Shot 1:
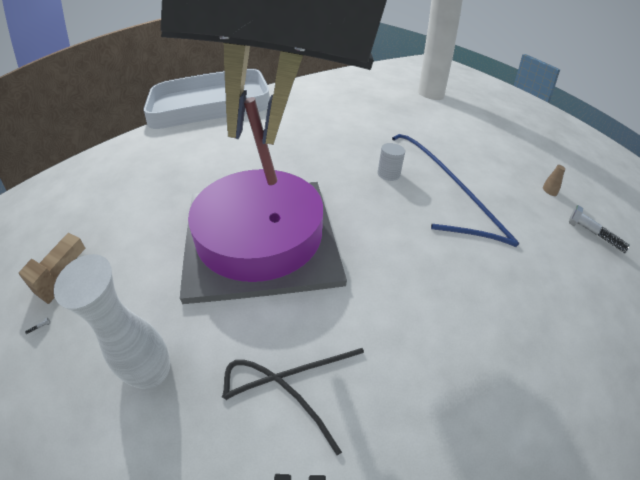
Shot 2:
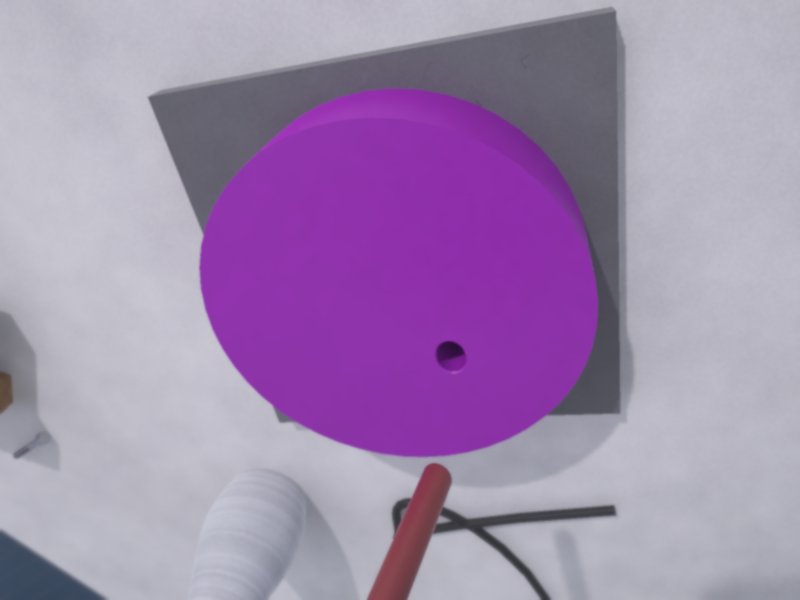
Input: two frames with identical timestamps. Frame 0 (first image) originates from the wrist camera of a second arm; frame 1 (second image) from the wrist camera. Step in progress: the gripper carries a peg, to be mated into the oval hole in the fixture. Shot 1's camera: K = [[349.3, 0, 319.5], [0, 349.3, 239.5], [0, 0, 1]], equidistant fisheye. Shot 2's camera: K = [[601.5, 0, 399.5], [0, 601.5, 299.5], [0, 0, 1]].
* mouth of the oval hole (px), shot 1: (274, 217)
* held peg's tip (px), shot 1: (272, 181)
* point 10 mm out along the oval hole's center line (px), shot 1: (274, 206)
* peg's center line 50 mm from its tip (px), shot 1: (250, 105)
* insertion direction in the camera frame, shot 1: [-0.04, 0.70, 0.71]
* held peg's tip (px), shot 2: (437, 477)
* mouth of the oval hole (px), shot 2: (450, 357)
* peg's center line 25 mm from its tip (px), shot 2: (393, 584)
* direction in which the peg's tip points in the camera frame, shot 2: [0.35, -0.50, 0.79]
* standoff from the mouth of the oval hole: 3.36 cm
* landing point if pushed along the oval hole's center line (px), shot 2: (452, 372)
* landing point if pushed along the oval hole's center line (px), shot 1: (275, 222)
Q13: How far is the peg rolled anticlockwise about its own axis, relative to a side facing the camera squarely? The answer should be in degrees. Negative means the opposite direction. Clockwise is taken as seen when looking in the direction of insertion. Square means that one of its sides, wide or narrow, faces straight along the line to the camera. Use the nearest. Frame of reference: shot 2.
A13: +12
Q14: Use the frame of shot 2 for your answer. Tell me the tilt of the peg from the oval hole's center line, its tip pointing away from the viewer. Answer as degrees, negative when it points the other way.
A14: 0
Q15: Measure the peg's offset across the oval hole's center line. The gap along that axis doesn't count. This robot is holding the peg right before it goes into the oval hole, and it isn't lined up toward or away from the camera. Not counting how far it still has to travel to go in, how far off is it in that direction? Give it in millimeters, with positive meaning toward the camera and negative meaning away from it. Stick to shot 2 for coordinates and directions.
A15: -4.8 mm
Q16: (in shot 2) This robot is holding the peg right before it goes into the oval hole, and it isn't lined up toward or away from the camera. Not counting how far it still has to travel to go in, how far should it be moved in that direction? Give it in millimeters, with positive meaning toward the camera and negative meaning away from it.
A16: +4.8 mm
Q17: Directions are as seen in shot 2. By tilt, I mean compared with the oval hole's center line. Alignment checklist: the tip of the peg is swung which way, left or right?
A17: right
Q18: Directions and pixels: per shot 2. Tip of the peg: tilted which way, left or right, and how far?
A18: 11° to the right
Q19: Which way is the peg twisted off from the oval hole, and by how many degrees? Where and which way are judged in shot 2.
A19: Clockwise, 12°
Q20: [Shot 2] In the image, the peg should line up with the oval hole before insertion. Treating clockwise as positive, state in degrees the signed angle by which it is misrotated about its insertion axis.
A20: +12°
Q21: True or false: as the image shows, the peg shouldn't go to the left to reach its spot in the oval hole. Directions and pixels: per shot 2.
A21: False
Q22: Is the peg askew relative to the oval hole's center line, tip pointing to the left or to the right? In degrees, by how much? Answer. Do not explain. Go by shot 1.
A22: right, 11°
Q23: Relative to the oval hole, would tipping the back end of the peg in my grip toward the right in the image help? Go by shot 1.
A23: Yes
